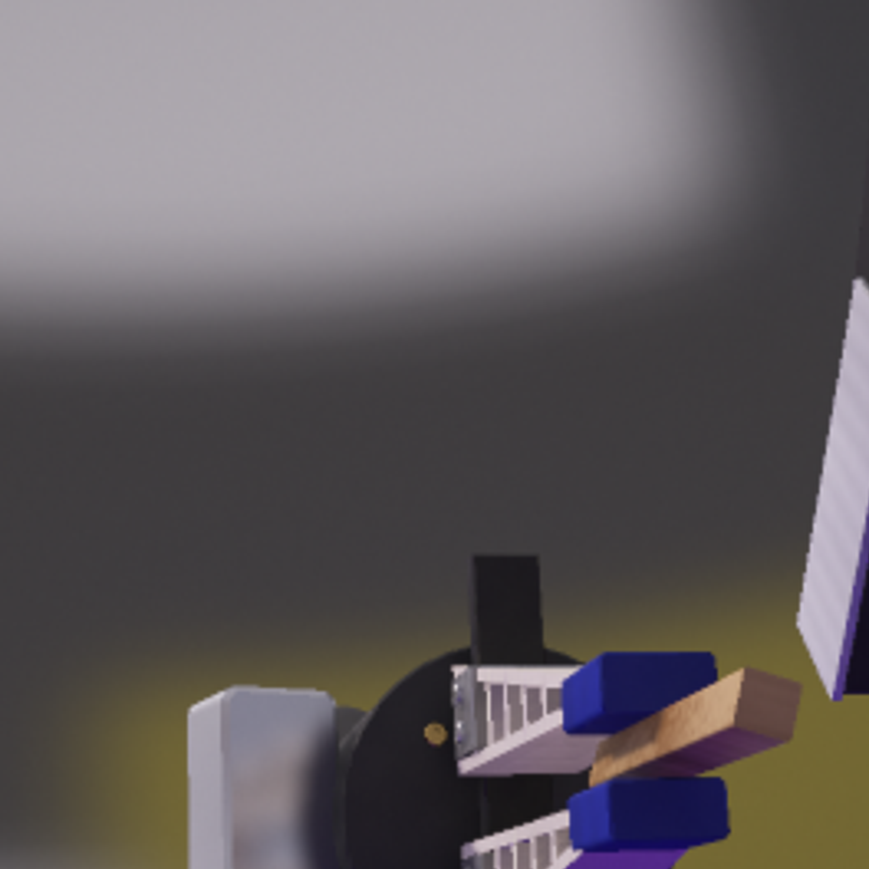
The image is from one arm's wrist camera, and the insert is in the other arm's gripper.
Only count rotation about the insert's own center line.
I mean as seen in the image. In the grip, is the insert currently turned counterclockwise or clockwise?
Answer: Clockwise

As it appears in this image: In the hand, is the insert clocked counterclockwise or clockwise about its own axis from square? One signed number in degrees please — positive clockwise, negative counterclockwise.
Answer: +17.2

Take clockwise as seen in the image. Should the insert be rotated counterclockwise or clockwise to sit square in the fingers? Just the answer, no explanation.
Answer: Counterclockwise
